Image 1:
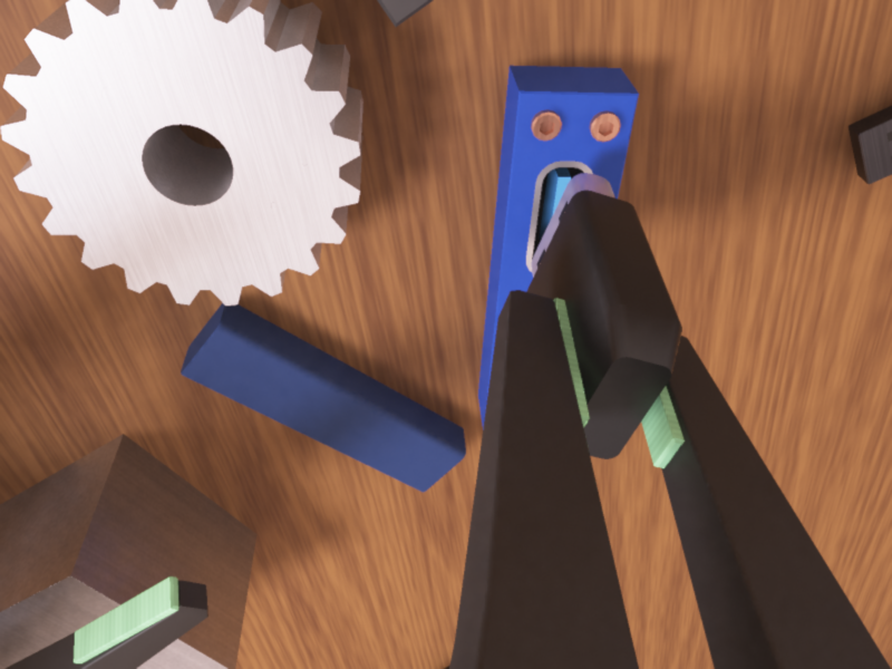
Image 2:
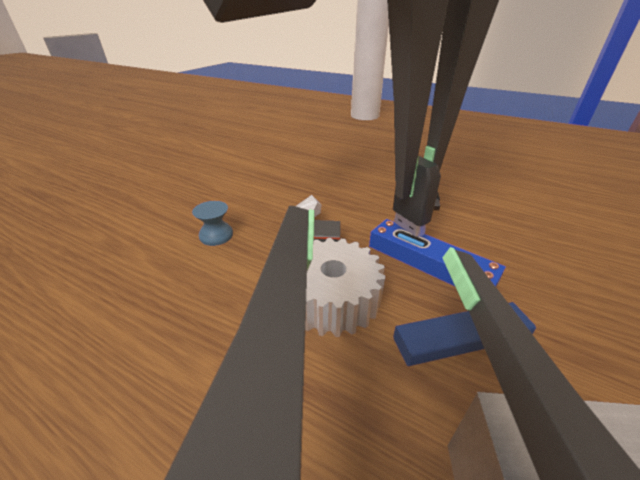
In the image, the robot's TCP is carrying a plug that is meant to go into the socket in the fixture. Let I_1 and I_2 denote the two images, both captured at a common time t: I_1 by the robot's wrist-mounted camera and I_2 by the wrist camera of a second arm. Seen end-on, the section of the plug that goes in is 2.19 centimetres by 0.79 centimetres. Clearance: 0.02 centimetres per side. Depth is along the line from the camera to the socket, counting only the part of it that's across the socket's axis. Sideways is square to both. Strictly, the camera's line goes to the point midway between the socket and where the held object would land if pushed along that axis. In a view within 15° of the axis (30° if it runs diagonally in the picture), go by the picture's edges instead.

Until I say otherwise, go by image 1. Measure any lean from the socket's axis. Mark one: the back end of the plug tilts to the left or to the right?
left

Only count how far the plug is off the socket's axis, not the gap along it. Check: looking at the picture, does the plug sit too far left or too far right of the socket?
Too far right

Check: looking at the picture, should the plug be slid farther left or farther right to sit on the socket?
Farther left

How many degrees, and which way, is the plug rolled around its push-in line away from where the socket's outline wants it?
15.6° clockwise.

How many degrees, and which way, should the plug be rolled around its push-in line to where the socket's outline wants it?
15.6° counterclockwise.

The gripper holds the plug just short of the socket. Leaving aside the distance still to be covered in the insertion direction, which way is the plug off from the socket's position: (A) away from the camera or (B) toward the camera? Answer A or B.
B
